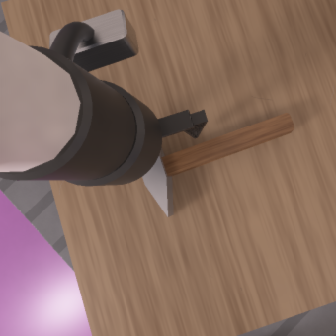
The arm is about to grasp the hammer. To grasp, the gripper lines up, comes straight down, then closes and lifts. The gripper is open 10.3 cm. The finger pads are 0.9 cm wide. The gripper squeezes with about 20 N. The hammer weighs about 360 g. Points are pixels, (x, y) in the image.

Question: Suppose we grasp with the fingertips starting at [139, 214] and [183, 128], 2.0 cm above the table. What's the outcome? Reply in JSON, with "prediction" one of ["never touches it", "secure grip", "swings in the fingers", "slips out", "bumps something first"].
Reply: {"prediction": "secure grip"}
